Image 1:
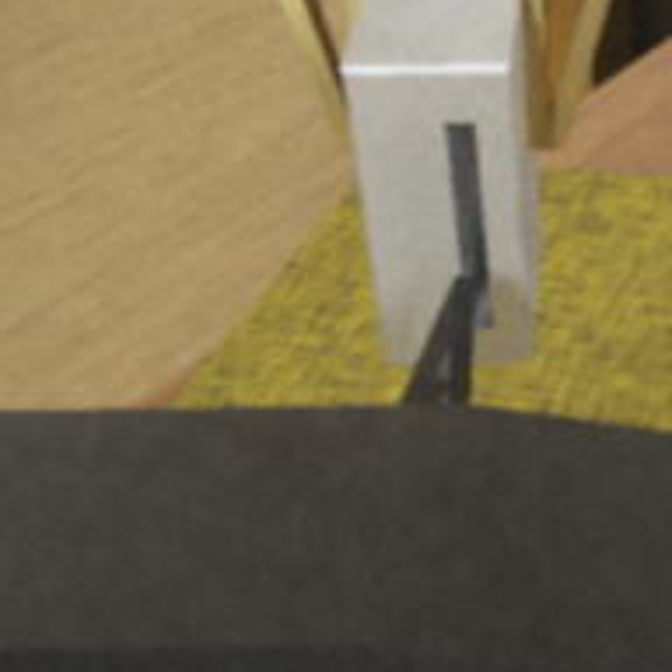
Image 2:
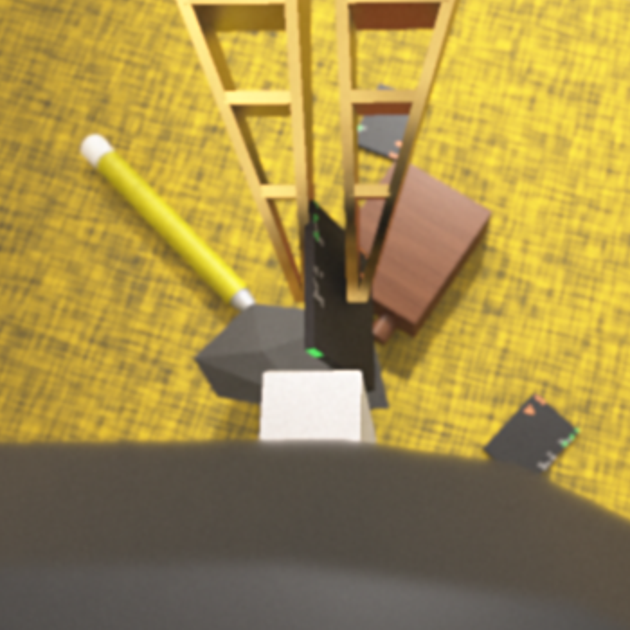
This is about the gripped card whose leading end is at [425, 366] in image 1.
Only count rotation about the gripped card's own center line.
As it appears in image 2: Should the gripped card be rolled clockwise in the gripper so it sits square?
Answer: Yes
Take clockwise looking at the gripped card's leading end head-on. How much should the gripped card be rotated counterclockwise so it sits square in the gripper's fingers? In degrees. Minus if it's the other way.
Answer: -24
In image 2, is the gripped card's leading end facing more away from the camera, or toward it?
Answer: Toward
